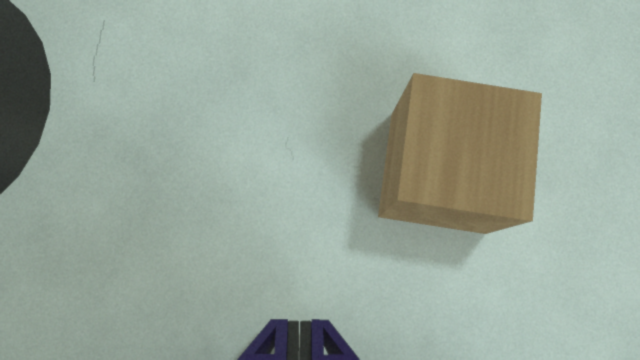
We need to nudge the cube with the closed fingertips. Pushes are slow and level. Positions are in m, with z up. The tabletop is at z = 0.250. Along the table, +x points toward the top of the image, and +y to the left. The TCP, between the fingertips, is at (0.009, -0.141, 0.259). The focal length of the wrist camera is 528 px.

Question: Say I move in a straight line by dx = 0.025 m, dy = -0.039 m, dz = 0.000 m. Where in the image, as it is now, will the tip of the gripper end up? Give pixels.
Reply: (472, 213)

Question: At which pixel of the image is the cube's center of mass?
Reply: (452, 160)

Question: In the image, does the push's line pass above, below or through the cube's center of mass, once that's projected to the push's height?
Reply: Below it

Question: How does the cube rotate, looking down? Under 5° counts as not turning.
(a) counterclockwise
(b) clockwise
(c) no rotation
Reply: a
